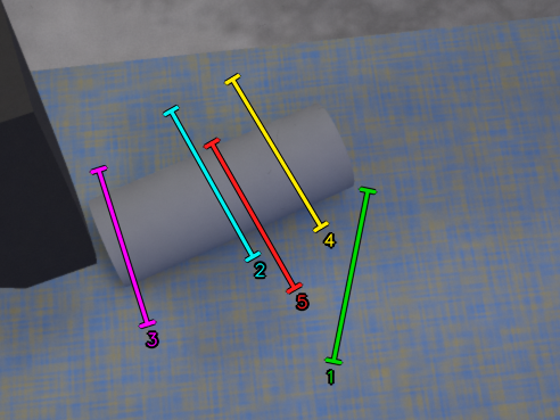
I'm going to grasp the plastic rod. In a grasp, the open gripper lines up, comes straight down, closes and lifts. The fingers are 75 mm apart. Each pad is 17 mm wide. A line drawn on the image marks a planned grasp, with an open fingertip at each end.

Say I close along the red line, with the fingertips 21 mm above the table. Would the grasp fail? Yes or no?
No
